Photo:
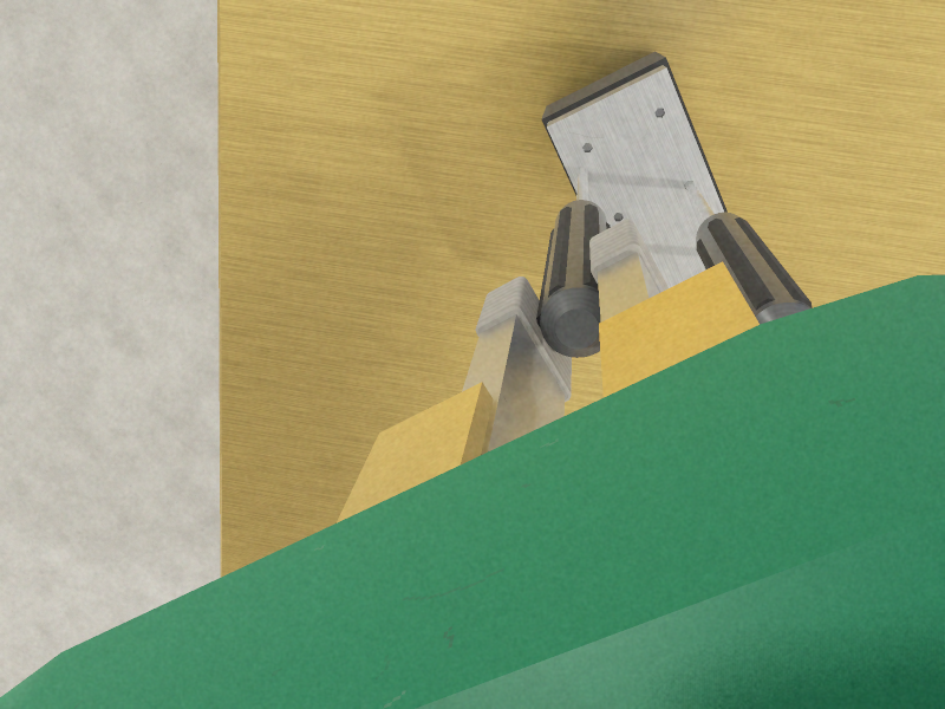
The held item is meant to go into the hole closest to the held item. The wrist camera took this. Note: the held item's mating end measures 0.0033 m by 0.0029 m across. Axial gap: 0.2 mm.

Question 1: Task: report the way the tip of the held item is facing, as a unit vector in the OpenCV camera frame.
[0.13, -0.39, 0.91]

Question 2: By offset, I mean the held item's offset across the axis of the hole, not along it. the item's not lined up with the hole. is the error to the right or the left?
to the left

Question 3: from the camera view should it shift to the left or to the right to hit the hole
to the right

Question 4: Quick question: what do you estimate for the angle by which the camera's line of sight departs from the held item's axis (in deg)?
10.5

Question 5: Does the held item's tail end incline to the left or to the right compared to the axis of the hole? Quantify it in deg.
0.4° left

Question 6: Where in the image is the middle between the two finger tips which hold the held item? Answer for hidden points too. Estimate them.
(580, 300)

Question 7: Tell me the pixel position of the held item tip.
(582, 171)

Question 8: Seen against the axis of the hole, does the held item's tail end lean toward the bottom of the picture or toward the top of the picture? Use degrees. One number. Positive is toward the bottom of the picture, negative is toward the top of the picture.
0.5

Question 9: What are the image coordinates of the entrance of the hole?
(587, 147)

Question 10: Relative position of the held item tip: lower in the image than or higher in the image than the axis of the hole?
lower

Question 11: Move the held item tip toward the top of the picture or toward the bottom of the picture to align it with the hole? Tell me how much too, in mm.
8.4 mm up

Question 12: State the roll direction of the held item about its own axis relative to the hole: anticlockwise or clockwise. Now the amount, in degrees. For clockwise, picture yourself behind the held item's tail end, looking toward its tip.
Hard to tell from this view: probably between 18.0° clockwise and 11.0° anticlockwise. I'd look again from closer, or from another side.
